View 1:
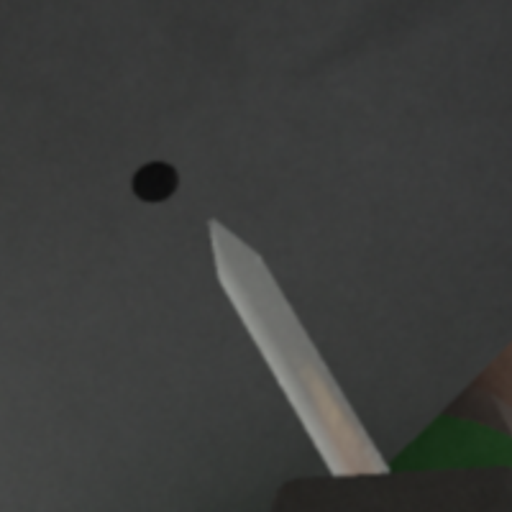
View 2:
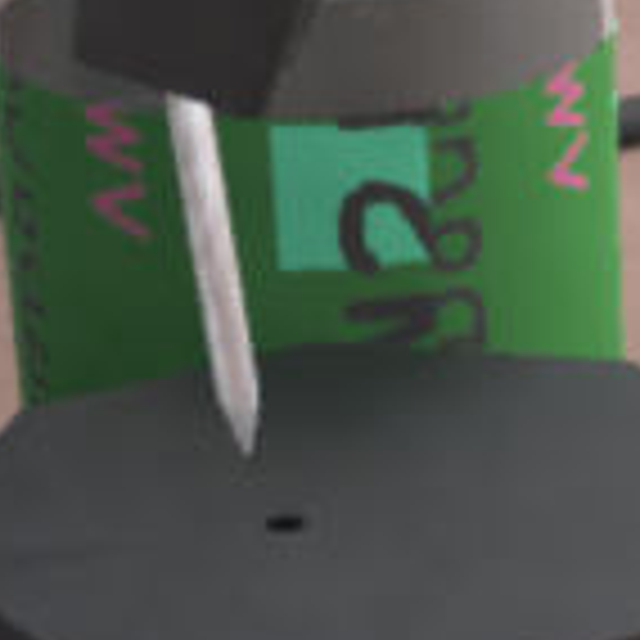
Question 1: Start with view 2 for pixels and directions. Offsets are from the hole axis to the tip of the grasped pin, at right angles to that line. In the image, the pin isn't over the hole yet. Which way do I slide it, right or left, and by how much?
Right, 3 mm
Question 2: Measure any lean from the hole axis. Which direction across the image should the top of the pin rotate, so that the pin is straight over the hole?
Right
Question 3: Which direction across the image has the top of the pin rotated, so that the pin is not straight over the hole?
Left
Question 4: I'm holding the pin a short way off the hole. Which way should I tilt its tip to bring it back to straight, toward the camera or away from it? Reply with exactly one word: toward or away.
away
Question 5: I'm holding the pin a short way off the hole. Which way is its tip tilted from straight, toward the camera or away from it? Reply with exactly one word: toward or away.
toward
